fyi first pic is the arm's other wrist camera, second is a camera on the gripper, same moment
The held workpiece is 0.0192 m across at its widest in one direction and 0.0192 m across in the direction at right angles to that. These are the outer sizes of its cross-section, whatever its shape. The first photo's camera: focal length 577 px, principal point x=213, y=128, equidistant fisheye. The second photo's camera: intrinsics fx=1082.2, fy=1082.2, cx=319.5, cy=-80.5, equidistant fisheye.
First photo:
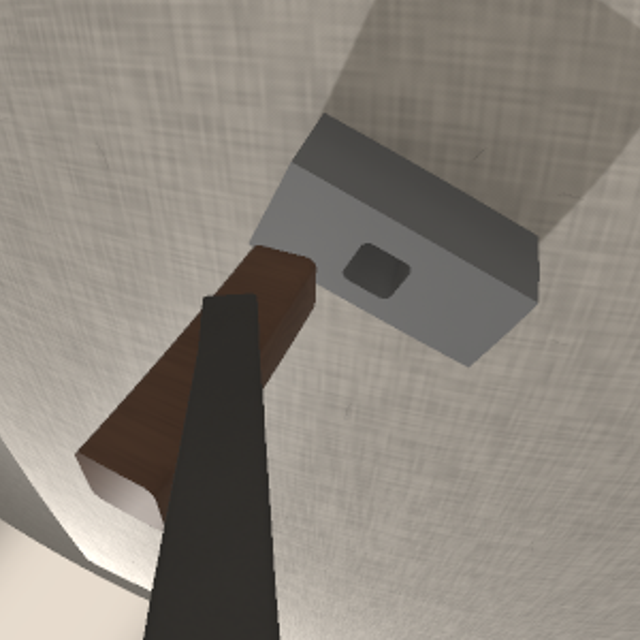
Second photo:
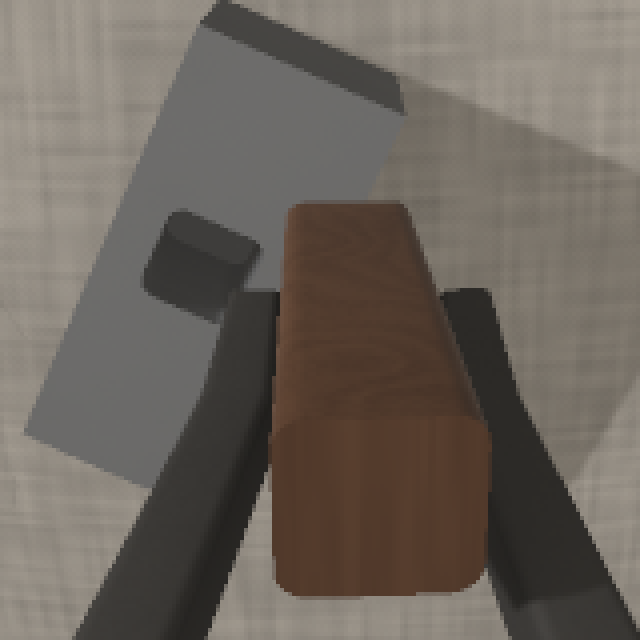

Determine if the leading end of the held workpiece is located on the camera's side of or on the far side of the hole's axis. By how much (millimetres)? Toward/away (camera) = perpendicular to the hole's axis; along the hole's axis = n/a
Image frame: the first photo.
camera's side, 23 mm
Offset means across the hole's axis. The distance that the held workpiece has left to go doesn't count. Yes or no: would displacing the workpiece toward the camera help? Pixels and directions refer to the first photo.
No
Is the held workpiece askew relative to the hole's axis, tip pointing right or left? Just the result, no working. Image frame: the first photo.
right
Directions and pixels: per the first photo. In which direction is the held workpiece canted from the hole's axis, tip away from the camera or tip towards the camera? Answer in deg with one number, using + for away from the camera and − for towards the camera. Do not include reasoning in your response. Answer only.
1
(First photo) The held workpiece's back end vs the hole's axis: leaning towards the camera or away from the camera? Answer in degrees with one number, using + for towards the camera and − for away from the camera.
1
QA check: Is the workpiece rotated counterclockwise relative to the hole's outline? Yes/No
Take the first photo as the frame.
Yes
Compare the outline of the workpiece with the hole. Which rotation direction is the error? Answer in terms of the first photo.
Counterclockwise
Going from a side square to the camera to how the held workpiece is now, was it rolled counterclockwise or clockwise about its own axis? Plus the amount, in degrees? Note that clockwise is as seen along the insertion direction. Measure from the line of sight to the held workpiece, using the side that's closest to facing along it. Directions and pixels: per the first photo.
counterclockwise, 26°
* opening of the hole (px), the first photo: x=376, y=272
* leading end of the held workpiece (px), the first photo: x=283, y=278
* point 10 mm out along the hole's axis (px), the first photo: x=369, y=290
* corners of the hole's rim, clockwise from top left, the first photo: x=365, y=239, x=414, y=268, x=386, y=301, x=339, y=275
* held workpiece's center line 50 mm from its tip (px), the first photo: x=188, y=408
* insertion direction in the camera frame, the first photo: [0.44, -0.44, 0.78]
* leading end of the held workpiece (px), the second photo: x=348, y=261
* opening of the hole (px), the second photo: x=201, y=268
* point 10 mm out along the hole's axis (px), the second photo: x=194, y=287
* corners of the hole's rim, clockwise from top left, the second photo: x=173, y=204, x=268, y=246, x=228, y=329, x=135, y=289
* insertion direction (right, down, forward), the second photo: [0.02, -0.06, 1.00]
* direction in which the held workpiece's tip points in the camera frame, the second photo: [-0.01, 0.01, 1.00]
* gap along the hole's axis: 43 mm
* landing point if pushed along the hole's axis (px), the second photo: x=347, y=180
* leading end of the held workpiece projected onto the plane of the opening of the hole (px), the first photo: x=327, y=196
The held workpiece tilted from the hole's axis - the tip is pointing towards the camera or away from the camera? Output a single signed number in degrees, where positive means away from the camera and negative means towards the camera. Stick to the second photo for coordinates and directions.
4
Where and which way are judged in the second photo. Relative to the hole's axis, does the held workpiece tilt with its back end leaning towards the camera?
yes
